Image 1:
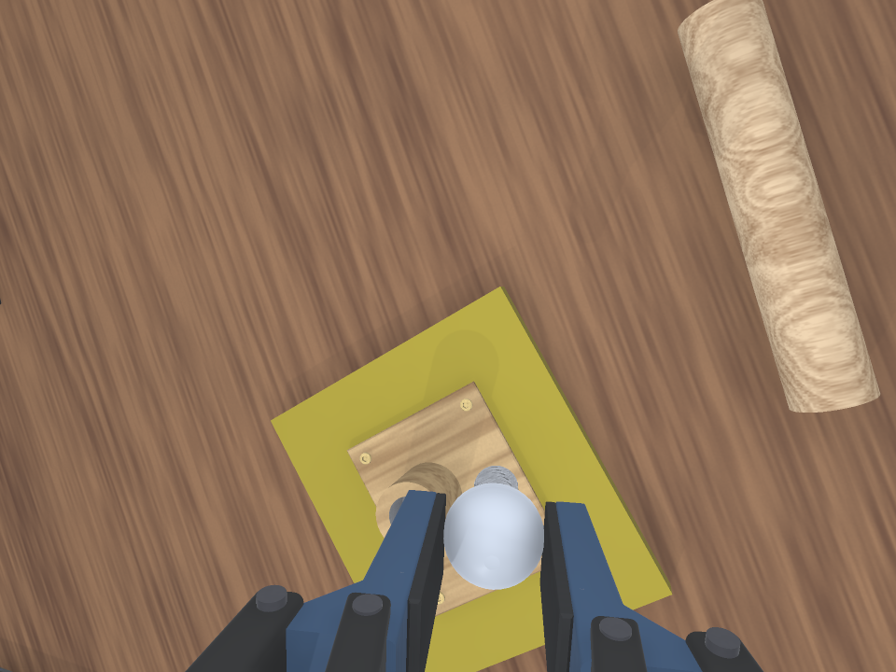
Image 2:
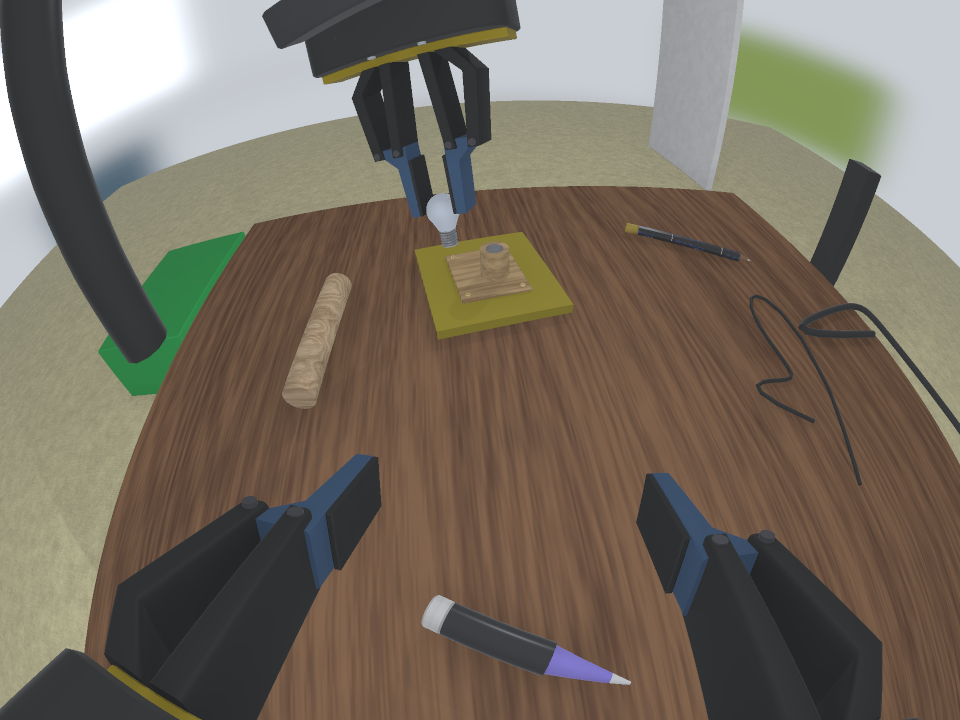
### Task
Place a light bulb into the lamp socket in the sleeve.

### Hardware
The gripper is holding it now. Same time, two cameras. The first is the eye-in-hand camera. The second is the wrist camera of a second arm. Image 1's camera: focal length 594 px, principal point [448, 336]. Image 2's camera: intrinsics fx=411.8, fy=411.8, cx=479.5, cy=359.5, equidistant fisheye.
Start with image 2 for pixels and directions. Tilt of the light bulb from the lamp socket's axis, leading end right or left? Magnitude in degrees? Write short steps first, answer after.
Leading end at [450, 244]
30 mm back along its center line: [442, 204]
If it were straight, that would be at [446, 206]
The difference has a component of 5.3 px left
At about 1.51 px/mm, that's 5.3 / 1.51 = 3.5 mm
Its rear end leans asin(3.5 / 30) = 7° that way, so its leading end points right
=> Right, 7°
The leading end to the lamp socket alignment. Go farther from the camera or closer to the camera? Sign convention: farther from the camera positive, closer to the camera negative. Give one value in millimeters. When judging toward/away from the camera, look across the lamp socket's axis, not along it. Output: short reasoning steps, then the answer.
Image 2: leading end at [450, 244], lamp socket at [494, 248]
Image 1: leading end at [496, 485], lamp socket at [409, 517]
Let g be the gap along the axis, d the offset away from image 2's camera, and s the offset to the right in image 2
s ≈ -31.0 mm
In image 2 it looks 3.7 mm out along the axis: 0.86 g + 0.52 d + 0.03 s = 3.7
In image 1 it looks 11.1 mm across the axis (right is positive): 0.85 d - 0.52 s = 11.1
Solving: g = 9.0 mm, d = -5.9 mm
=> 5.9
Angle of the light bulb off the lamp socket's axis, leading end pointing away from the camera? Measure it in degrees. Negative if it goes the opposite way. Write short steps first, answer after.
Leading end at [450, 244]
30 mm back along its center line: [442, 204]
If it were straight, that would be at [446, 206]
The difference has a component of 3.2 px farther from the camera
At about 0.62 px/mm, that's 3.2 / 0.62 = 5.2 mm
Its rear end leans asin(5.2 / 30) = 10° that way, so its leading end points closer to the camera
=> -10
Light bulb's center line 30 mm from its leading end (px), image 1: [493, 544]
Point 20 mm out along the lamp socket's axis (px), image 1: [384, 544]
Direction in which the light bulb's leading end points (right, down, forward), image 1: [0.10, -0.19, 0.98]
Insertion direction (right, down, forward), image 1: [0.26, -0.06, 0.96]
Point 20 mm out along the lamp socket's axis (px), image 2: [494, 224]
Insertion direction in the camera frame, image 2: [0.04, 0.69, 0.73]
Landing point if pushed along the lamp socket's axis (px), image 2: [451, 255]
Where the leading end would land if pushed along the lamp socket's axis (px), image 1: [502, 475]
